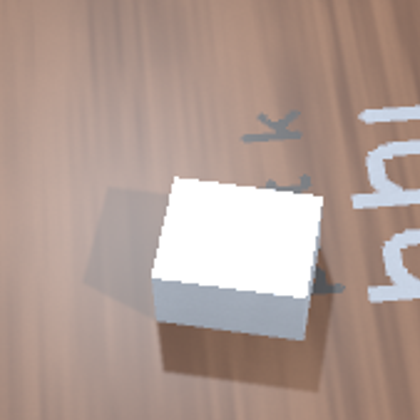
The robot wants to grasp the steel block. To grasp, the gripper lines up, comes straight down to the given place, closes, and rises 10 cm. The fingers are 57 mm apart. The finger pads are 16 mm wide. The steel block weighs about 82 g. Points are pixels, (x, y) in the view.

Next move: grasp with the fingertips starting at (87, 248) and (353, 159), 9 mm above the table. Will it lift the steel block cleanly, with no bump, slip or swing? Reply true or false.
false
